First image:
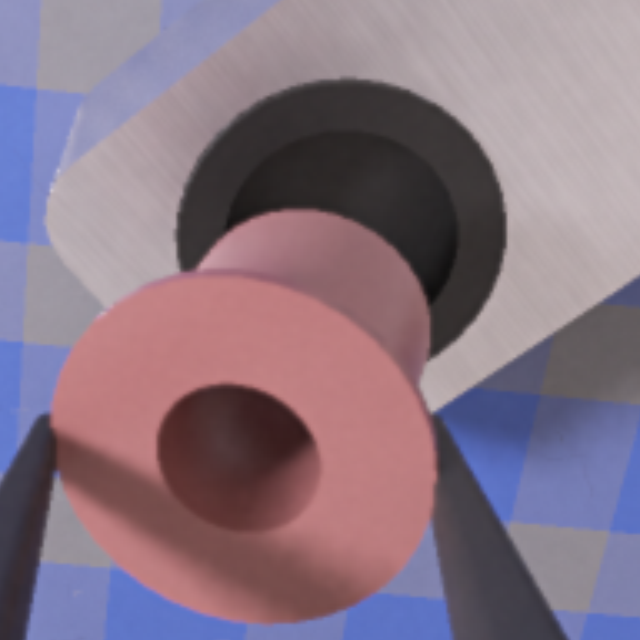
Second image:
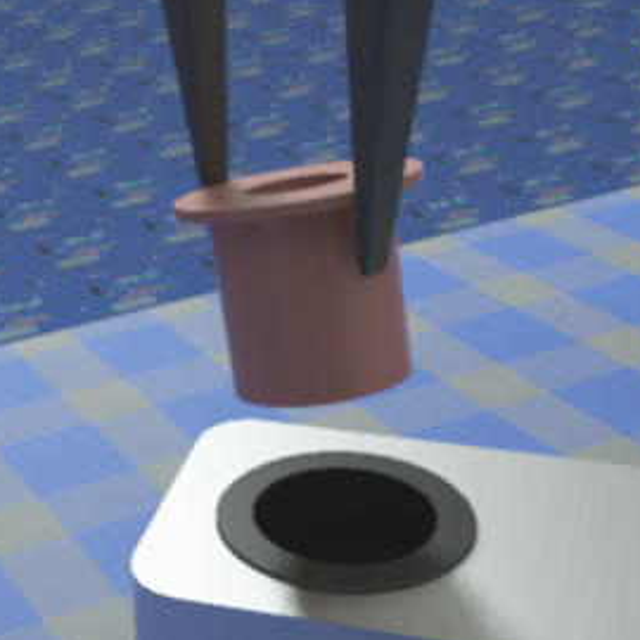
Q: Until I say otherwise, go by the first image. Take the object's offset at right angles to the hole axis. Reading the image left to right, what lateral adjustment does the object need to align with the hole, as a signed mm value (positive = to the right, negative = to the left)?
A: +5.5 mm
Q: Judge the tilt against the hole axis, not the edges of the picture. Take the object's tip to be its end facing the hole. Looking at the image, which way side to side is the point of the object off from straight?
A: Right
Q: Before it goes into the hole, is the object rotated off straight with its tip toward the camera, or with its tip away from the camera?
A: It's rotated with its tip away from the camera.
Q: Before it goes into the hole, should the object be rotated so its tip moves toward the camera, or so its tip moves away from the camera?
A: It should be rotated so its tip moves toward the camera.
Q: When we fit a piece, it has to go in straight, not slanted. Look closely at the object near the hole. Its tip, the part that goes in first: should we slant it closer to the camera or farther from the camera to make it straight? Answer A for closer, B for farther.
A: A
